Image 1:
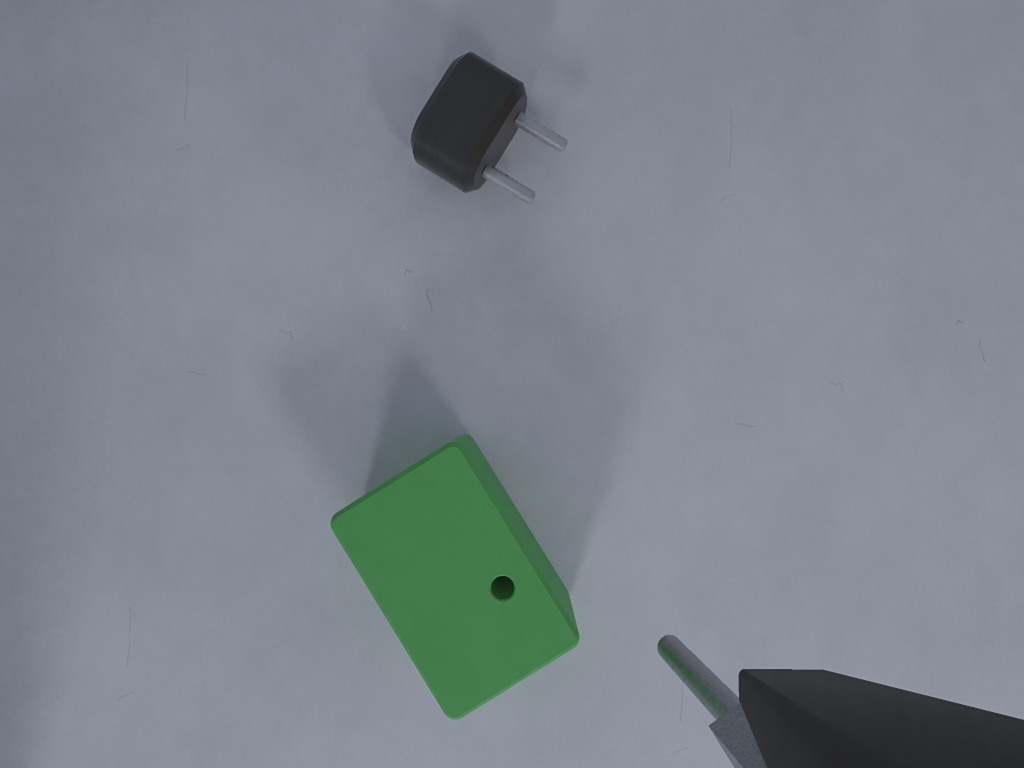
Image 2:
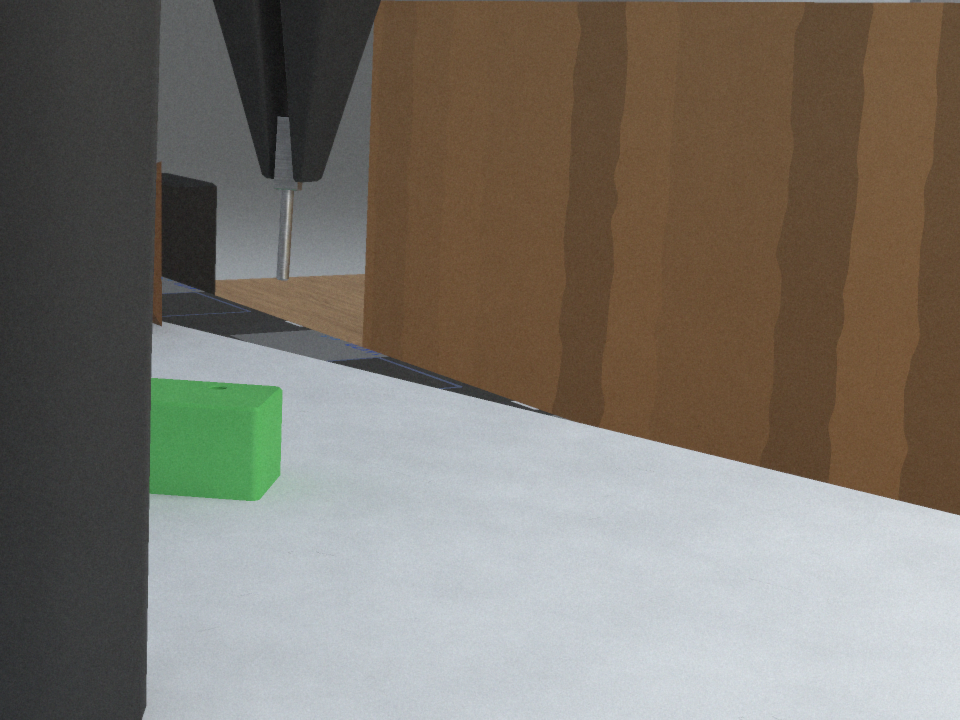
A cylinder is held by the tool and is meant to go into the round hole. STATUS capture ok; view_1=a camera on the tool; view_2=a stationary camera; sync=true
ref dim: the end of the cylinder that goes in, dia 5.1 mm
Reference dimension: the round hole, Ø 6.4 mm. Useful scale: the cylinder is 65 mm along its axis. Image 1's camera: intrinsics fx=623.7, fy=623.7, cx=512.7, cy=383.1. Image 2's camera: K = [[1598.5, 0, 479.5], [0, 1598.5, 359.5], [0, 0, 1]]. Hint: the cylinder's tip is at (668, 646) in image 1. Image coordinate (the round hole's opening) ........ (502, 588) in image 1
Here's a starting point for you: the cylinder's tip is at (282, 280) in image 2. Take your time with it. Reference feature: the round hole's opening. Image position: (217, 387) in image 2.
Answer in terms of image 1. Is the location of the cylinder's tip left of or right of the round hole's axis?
Right

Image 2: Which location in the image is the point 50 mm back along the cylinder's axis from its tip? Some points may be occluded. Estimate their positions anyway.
(289, 155)

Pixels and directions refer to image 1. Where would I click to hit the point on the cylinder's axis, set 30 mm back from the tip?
(731, 713)

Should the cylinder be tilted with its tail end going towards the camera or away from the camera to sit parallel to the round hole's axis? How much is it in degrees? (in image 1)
Away, 1 degree

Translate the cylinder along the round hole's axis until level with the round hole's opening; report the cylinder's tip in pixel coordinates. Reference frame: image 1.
(633, 587)

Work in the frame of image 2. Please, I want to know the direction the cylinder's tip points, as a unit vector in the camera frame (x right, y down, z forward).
[-0.07, 0.99, 0.08]

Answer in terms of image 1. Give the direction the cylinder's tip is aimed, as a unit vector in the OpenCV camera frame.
[-0.09, 0.07, 0.99]

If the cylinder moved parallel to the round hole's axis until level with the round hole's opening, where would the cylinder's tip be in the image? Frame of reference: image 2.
(280, 375)

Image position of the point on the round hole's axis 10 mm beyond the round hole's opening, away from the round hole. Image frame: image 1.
(501, 600)

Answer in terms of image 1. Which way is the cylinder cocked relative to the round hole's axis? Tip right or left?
Left

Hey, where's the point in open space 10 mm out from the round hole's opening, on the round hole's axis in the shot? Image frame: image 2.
(218, 362)
